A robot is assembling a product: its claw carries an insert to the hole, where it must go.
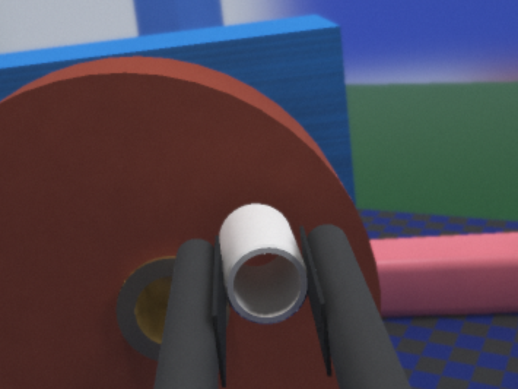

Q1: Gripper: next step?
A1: Move the insert 16.8 mm left and 18.6 mm away from the camera. Then guide it straight in.
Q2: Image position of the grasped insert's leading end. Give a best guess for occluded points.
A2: [255, 238]
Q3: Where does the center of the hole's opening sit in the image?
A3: [172, 311]
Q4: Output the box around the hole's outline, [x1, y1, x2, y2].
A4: [135, 276, 210, 346]
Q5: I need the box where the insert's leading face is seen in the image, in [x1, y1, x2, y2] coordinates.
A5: [219, 204, 291, 273]
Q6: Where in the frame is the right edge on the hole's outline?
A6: [210, 311]
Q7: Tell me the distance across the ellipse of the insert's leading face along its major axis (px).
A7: 73 px
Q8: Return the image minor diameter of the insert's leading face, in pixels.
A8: 68 px
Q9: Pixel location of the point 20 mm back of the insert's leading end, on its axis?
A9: [266, 283]
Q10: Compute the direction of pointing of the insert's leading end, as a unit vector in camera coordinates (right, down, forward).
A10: [-0.04, -0.18, 0.98]
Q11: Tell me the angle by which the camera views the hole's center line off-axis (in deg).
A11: 28.1 degrees
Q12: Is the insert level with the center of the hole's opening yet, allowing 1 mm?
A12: No
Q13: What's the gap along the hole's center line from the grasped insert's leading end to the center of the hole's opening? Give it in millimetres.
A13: 6.4 mm
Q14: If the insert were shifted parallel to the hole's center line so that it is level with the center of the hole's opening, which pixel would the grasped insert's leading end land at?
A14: [253, 226]
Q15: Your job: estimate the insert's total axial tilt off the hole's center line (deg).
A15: 2.0 degrees
